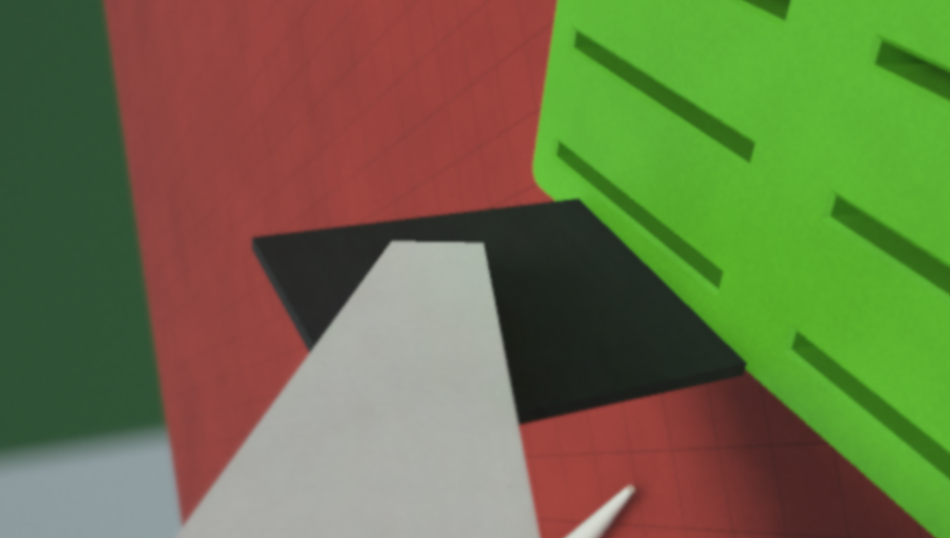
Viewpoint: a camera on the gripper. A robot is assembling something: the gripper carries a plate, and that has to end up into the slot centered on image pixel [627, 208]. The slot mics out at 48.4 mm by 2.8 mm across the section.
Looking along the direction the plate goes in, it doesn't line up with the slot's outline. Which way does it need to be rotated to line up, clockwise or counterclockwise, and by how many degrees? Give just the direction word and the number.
counterclockwise 3

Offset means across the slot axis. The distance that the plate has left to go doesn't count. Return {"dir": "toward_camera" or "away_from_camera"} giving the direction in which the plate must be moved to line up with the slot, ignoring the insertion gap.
{"dir": "away_from_camera"}

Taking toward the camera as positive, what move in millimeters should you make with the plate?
-6 mm

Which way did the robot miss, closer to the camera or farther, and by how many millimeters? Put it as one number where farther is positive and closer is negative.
-6 mm

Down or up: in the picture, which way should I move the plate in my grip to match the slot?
up

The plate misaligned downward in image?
Yes

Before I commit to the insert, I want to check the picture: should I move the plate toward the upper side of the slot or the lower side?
Move it toward the upper side in the picture.

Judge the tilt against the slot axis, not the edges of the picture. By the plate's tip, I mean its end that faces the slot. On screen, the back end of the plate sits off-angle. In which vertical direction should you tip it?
Up

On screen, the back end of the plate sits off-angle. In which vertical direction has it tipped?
Down

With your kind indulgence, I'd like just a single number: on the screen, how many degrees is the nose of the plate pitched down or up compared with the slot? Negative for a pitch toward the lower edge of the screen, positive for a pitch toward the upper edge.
+2°
